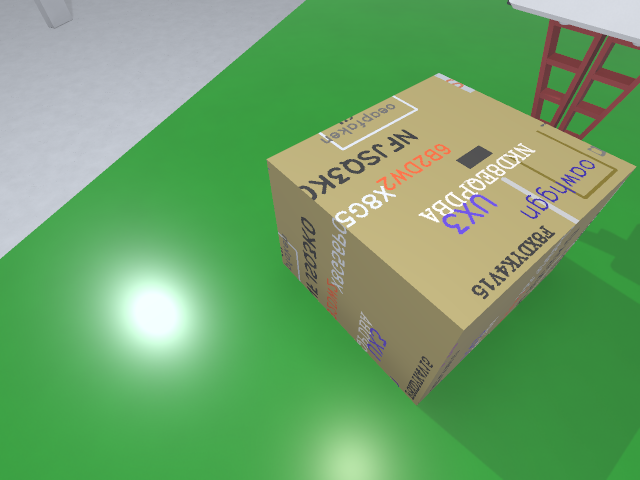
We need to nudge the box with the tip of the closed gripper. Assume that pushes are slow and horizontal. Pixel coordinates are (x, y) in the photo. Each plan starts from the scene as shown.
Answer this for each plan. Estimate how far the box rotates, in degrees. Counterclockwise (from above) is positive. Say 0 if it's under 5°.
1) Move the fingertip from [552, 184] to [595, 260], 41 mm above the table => -13
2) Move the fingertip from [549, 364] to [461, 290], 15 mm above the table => 0
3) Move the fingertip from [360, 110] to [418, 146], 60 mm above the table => -11
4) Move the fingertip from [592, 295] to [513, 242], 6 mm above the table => 25
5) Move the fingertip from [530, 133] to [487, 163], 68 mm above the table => 0
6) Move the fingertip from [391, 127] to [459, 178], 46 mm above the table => -27
